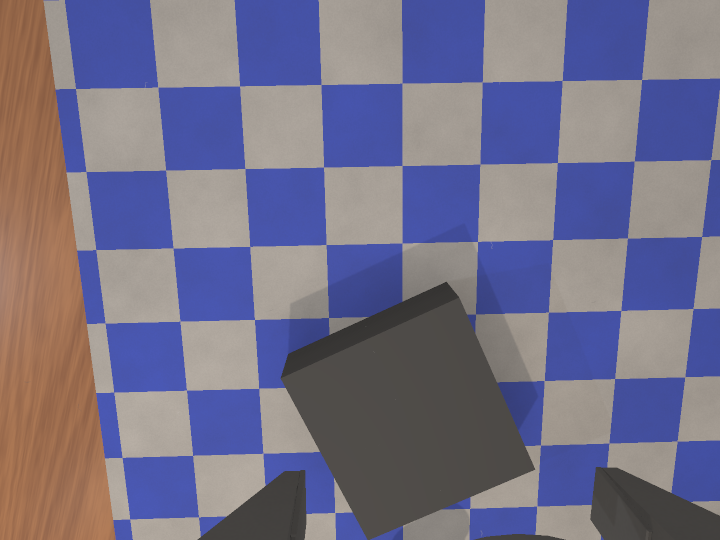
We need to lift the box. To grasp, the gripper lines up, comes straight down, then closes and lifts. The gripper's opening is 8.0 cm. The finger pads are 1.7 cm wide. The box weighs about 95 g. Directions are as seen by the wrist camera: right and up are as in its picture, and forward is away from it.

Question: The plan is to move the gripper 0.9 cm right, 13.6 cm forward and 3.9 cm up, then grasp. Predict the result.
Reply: It slips out as the fingers close.

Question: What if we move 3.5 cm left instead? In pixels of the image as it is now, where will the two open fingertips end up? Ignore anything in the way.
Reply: (180, 496) and (468, 492)

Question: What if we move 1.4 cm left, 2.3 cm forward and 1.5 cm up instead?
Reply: (270, 419) and (517, 417)

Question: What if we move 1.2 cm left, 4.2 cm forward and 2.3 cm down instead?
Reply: (283, 509) and (505, 506)

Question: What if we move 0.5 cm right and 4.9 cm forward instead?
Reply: (332, 438) and (546, 436)
